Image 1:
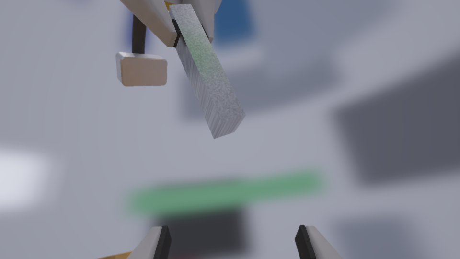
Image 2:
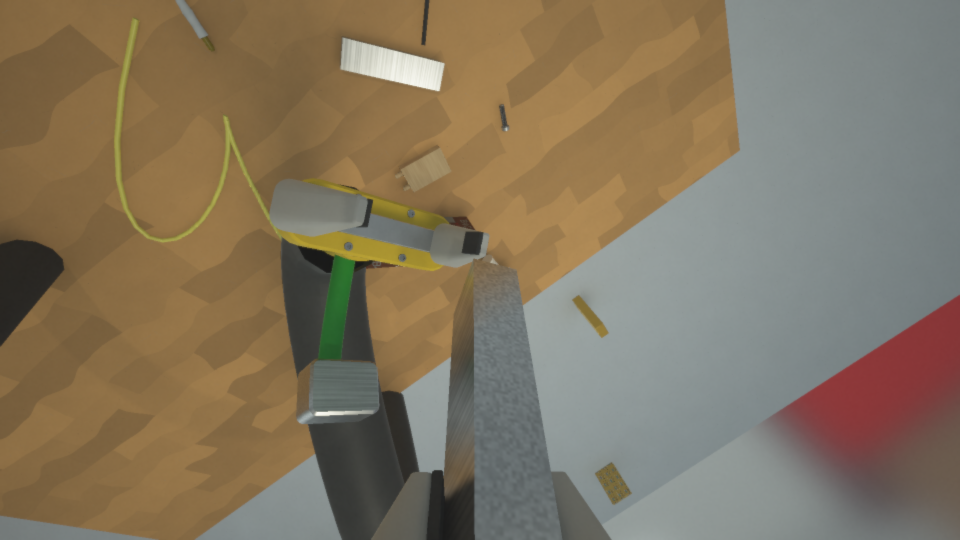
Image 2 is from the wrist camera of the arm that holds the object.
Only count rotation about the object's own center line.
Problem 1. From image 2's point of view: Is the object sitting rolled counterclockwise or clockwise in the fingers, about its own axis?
clockwise
